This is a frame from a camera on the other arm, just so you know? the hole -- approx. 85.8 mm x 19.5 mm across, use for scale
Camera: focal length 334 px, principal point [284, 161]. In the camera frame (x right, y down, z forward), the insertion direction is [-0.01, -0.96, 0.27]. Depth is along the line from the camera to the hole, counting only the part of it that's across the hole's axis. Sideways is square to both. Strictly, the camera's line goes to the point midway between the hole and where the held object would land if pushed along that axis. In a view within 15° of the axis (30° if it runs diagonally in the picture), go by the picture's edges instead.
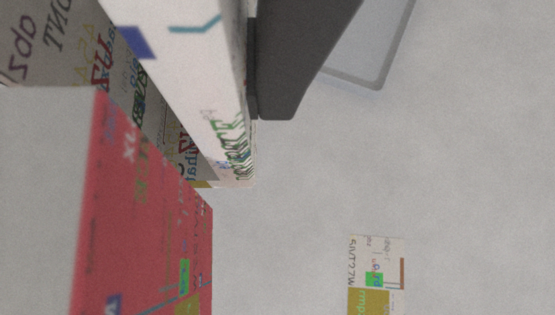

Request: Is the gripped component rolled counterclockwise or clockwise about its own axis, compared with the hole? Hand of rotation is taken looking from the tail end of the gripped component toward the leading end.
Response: Clockwise
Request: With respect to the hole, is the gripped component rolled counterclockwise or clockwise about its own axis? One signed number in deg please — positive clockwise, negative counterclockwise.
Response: 2
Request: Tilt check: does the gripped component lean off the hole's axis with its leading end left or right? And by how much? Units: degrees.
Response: Left, 2°
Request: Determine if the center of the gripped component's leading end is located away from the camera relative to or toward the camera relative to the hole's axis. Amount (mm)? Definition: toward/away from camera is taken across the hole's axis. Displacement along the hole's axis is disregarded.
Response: Away, 6 mm
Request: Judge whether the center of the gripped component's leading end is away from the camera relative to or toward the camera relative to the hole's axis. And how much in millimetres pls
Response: Away, 6 mm
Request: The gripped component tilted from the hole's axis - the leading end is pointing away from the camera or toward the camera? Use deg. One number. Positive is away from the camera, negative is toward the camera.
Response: 1
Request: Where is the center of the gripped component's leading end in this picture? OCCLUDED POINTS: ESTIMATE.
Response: [147, 181]
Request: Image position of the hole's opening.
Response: [143, 136]
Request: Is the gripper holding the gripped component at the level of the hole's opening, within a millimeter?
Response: No
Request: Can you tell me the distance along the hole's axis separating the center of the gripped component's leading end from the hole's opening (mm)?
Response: 8 mm
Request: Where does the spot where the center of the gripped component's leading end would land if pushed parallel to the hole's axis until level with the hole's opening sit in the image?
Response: [151, 145]
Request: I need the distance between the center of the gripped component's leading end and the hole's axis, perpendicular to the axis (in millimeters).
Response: 6 mm
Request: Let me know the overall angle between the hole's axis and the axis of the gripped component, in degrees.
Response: 2°
